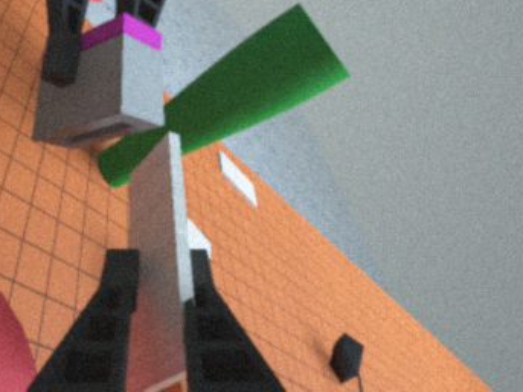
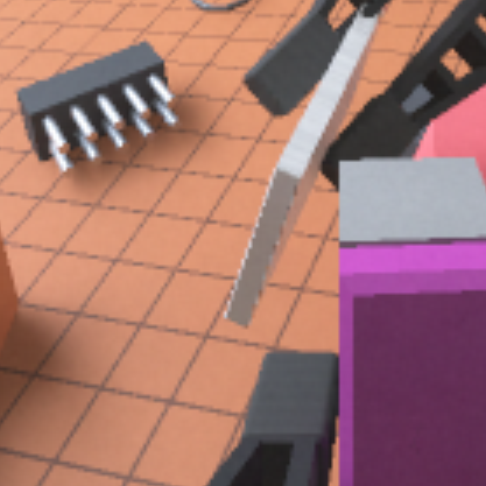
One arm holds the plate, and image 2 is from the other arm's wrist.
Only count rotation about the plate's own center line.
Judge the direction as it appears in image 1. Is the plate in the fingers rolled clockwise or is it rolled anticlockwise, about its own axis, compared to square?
Clockwise
